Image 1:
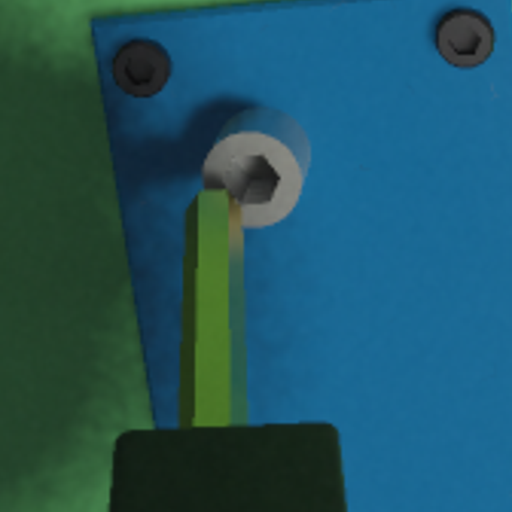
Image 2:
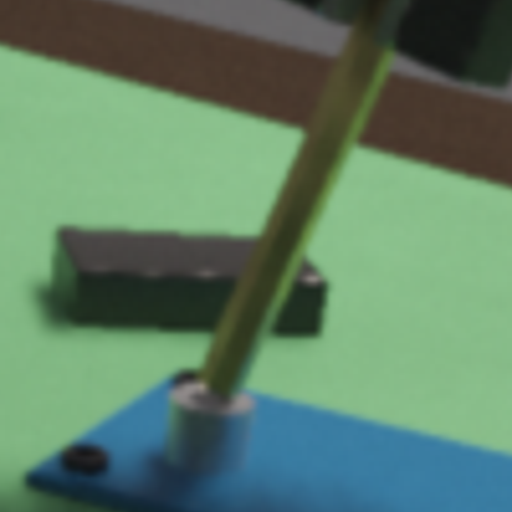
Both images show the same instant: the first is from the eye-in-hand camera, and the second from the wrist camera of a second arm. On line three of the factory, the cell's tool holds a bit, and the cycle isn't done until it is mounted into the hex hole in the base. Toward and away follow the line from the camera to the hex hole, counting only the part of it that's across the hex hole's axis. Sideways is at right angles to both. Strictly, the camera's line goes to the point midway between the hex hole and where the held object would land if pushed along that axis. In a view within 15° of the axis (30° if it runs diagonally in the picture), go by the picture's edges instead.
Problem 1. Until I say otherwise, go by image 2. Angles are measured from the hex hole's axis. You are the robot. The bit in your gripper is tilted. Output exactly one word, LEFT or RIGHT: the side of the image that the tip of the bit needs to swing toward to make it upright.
RIGHT

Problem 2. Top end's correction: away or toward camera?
toward

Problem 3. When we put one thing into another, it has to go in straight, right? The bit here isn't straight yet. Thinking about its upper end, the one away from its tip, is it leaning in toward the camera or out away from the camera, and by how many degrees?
Out away from the camera, 3.5 degrees.

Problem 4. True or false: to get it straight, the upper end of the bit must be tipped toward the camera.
True

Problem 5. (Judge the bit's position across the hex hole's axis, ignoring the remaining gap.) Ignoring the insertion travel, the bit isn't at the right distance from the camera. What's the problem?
It's too close to the camera.
